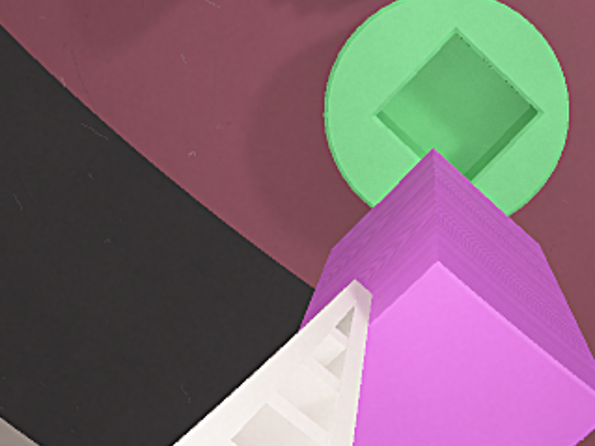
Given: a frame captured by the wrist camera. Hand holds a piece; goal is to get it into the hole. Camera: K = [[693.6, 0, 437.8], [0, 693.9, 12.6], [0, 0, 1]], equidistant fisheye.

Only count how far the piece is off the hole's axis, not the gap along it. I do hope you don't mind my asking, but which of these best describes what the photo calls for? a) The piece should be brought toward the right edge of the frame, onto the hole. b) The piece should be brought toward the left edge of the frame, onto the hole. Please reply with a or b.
a

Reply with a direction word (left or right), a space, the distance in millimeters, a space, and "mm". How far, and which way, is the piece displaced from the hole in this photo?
left 7.4 mm

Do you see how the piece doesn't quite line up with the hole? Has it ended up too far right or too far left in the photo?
It's ended up too far left.

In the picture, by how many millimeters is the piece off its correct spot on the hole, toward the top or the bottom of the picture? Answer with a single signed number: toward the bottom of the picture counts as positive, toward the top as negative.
+29.2 mm
